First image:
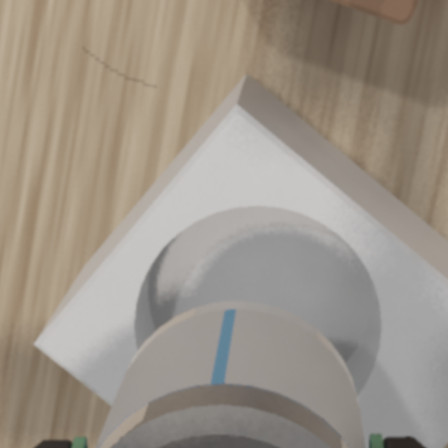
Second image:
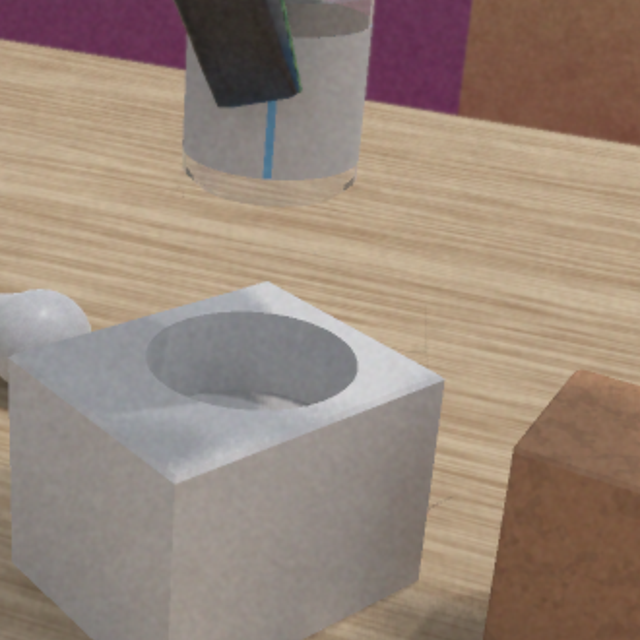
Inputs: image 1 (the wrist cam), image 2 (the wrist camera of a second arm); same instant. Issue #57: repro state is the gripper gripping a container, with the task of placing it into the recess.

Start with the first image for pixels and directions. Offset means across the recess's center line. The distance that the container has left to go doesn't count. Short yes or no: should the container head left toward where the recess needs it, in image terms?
No
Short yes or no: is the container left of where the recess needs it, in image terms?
Yes
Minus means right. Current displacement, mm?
1.6 mm
